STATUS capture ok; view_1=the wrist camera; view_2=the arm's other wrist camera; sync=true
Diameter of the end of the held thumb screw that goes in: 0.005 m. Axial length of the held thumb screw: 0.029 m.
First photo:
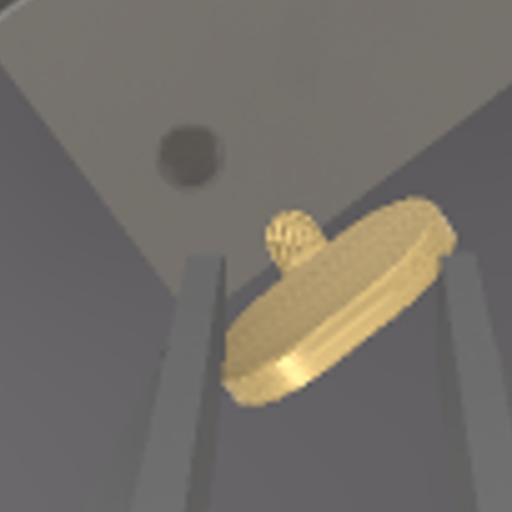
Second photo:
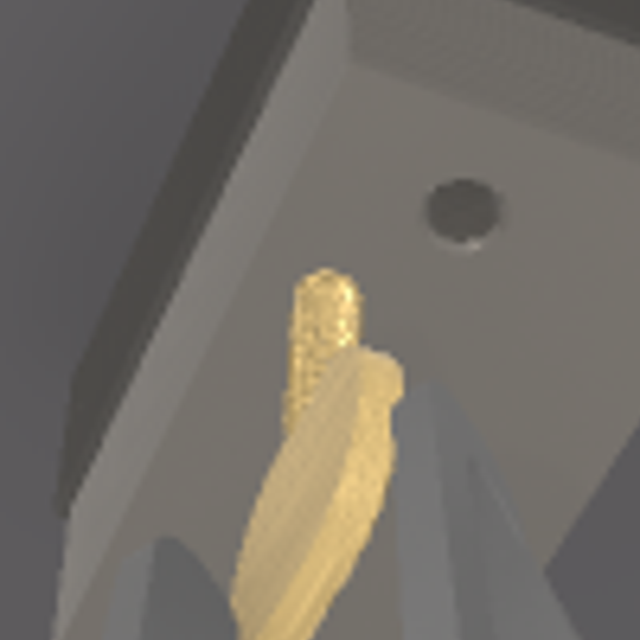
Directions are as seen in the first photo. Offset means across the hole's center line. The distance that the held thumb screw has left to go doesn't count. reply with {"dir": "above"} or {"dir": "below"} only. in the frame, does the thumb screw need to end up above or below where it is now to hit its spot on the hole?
{"dir": "above"}
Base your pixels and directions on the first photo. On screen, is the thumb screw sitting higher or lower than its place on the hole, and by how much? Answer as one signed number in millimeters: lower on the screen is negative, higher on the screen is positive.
-6 mm
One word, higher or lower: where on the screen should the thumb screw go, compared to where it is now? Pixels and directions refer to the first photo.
higher
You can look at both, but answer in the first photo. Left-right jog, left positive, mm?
9 mm
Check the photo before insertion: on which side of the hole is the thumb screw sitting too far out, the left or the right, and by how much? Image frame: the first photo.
The right, 9 mm
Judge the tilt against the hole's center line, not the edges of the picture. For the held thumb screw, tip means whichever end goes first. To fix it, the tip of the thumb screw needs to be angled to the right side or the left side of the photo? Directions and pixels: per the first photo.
It needs to be angled to the right side.
